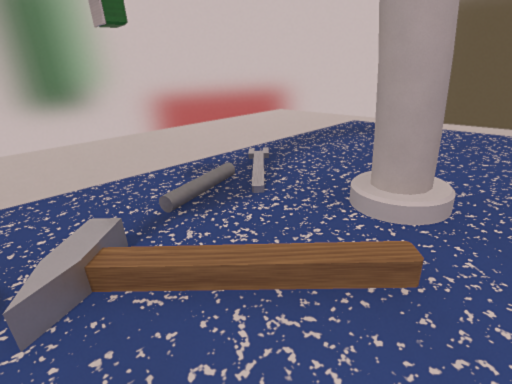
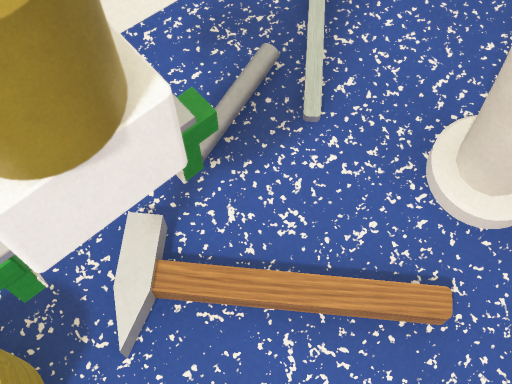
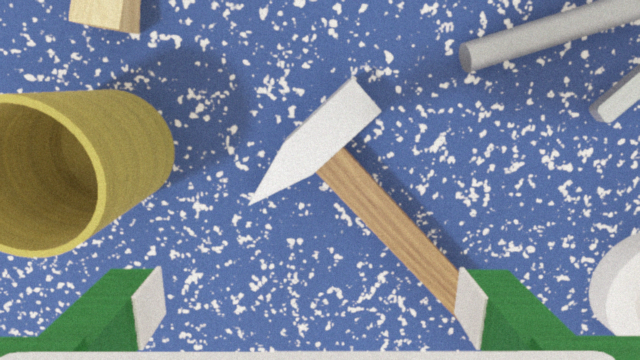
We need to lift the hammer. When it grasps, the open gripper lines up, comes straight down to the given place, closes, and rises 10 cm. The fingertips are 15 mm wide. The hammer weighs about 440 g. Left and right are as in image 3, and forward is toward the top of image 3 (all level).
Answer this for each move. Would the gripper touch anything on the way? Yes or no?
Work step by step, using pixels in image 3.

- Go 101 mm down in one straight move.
Path of the gripper's tip: (311, 290) to (312, 189)
Height above the table: 153 mm to 53 mm
Nothing is in the way.
Answer: No
